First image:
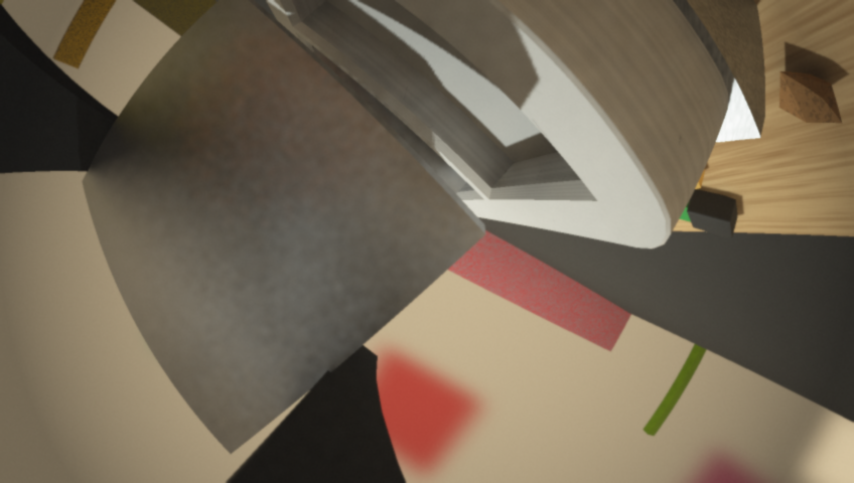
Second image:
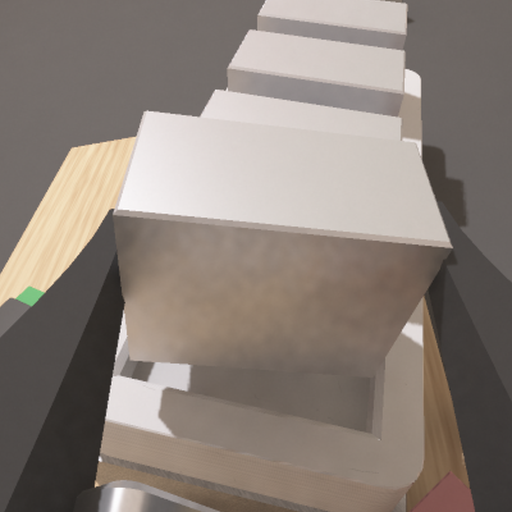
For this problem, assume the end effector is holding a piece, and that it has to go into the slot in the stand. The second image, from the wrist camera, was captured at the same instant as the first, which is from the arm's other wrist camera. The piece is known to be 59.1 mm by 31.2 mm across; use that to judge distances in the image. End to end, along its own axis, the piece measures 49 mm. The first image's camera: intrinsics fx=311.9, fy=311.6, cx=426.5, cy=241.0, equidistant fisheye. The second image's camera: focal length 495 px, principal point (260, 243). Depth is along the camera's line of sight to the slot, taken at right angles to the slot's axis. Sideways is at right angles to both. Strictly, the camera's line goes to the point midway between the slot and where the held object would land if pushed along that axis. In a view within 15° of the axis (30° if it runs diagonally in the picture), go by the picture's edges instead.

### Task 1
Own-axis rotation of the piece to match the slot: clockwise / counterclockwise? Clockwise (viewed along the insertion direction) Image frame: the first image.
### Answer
Clockwise
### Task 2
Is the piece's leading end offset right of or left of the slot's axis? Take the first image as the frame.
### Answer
Right
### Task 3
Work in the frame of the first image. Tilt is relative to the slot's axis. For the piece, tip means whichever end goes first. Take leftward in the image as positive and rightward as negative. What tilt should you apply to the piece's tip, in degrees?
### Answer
5°
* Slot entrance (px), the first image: (387, 67)
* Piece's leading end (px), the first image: (350, 108)
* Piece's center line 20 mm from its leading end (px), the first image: (266, 188)
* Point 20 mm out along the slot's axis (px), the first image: (307, 146)
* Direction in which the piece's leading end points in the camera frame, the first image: [0.74, -0.68, 0.01]
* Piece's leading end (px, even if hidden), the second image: (254, 317)
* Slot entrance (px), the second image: (258, 336)
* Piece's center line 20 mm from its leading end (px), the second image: (265, 268)
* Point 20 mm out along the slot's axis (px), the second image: (261, 292)
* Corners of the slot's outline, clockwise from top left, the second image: (168, 263), (381, 306), (373, 430), (118, 371)
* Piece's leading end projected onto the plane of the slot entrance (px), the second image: (253, 338)
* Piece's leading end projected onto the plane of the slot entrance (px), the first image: (392, 69)
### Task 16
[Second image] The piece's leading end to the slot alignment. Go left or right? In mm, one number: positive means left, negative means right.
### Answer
-1
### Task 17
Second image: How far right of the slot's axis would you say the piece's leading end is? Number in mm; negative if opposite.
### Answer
-1
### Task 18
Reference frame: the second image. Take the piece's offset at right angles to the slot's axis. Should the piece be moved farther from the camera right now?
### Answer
Yes
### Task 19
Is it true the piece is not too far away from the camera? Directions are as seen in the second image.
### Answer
Yes
